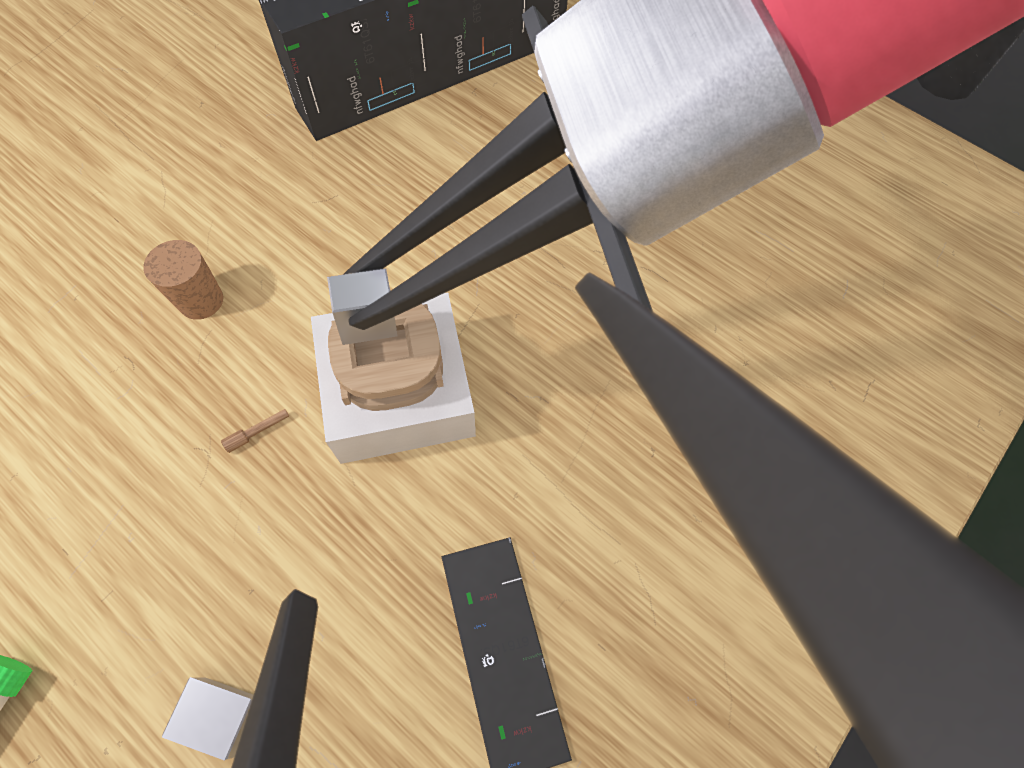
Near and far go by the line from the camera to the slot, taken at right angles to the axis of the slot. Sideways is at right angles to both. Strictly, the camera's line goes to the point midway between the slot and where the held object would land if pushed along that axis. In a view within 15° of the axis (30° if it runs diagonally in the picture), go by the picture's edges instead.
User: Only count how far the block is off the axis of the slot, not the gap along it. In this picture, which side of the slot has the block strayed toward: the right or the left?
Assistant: It has strayed toward the left.
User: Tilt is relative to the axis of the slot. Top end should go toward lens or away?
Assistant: away
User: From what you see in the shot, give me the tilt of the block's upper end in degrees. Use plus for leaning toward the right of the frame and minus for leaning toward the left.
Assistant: 3°
